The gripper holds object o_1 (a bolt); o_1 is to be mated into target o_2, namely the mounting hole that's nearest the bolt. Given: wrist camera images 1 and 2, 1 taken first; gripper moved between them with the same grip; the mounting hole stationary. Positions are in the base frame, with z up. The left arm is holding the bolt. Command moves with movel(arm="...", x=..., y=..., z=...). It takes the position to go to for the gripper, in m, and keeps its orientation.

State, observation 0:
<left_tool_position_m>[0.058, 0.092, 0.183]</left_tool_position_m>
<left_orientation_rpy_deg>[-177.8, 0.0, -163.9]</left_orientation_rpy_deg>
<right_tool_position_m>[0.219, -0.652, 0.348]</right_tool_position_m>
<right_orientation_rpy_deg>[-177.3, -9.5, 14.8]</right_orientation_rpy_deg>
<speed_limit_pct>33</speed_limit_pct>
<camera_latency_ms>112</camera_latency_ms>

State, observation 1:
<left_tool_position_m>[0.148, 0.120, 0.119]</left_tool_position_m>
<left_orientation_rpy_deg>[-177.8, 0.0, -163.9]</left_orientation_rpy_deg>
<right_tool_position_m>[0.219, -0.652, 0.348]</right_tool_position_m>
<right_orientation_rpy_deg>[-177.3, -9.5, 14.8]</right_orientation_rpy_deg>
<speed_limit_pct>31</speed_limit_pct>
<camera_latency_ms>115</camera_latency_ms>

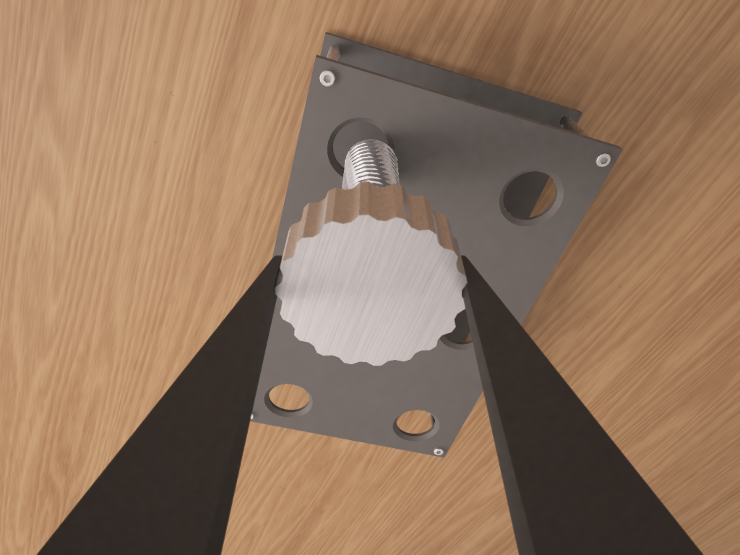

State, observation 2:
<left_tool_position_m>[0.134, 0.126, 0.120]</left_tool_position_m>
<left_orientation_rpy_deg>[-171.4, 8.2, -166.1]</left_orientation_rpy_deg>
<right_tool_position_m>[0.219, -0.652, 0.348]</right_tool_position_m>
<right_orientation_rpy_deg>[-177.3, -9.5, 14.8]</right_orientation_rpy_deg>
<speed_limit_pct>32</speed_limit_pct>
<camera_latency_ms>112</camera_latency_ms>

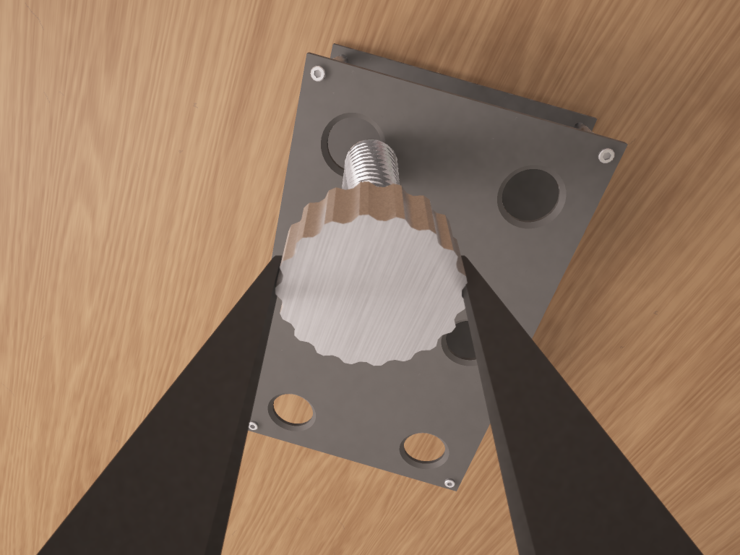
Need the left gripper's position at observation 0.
[0.058, 0.092, 0.183]
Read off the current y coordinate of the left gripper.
0.126
